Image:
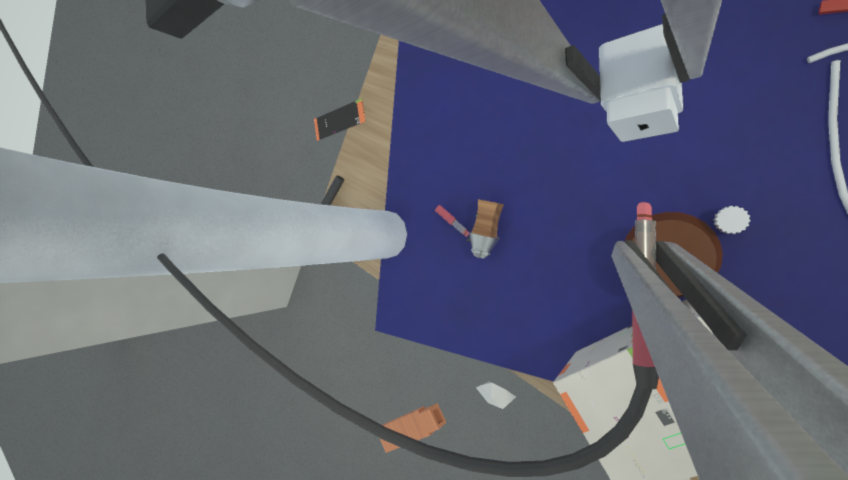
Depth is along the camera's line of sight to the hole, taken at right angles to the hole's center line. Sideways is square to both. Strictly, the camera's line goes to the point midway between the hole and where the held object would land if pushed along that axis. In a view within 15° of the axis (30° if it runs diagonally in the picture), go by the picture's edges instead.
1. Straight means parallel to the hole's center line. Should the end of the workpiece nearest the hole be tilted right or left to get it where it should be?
left
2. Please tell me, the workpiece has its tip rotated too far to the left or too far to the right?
Too far to the right.
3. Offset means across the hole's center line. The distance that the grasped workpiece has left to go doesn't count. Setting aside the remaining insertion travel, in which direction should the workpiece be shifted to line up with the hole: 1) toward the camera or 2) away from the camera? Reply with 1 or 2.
2
